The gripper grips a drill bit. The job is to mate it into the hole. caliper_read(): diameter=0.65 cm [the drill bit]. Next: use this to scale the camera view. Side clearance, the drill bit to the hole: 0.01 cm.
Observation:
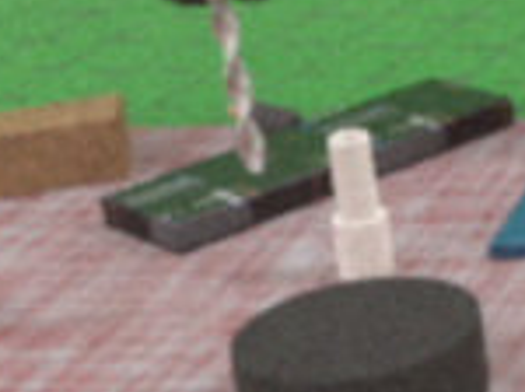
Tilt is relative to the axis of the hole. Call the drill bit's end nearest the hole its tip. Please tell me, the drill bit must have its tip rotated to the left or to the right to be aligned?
To the left.
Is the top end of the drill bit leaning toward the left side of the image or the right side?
Left side
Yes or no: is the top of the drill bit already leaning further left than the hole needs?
yes
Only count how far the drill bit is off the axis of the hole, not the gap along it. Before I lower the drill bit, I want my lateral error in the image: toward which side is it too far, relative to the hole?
The left.
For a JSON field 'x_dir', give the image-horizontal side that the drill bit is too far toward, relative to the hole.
left
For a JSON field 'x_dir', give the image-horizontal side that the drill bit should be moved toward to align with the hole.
right
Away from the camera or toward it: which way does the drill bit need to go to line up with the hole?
away
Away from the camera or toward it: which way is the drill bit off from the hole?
toward
